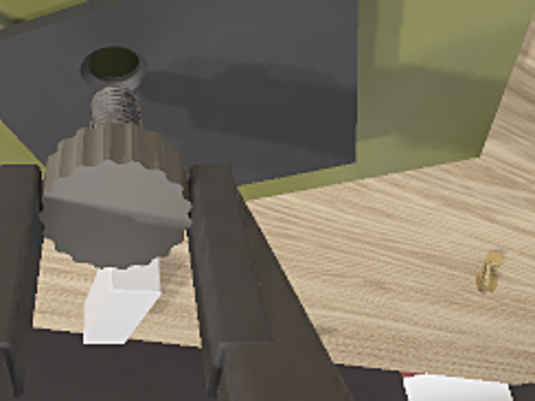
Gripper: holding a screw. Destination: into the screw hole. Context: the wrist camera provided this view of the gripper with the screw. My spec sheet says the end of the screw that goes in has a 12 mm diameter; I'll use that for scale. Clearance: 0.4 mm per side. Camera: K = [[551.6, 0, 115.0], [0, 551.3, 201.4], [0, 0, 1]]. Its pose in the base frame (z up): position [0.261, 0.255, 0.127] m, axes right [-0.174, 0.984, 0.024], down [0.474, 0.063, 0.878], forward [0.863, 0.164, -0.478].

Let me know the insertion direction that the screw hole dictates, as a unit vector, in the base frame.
[0.00, 0.00, -1.00]

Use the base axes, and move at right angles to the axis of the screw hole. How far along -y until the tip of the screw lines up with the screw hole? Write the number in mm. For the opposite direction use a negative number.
0

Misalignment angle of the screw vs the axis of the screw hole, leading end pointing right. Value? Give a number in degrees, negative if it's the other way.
1

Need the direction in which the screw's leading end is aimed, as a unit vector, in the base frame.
[0.31, 0.08, -0.95]

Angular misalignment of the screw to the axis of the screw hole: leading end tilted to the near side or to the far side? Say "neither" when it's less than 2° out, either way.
far side

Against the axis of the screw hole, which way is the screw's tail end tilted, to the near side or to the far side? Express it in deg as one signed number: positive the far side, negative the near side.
-19

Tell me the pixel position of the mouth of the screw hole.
(114, 70)

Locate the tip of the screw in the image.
(115, 105)

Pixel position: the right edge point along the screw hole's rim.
(140, 70)

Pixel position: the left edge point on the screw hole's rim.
(88, 71)

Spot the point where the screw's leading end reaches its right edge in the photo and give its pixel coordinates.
(139, 105)

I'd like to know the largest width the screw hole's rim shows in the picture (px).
52

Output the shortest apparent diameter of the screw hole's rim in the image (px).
35

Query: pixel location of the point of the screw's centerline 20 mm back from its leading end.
(115, 158)

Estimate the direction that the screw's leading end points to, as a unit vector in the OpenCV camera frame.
[0.00, -0.68, 0.73]

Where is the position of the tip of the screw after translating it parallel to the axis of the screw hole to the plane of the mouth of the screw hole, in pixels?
(114, 70)
